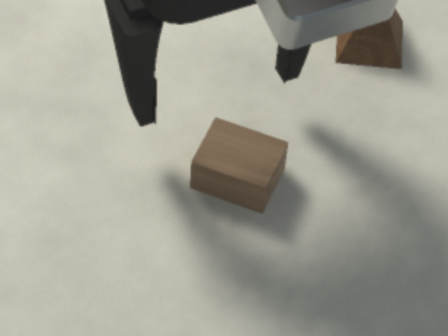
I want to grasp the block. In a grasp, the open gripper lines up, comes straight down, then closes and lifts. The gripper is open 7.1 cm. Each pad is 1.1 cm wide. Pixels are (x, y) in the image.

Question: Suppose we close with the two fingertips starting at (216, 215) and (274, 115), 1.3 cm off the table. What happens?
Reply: It's held firmly, and lifts cleanly.
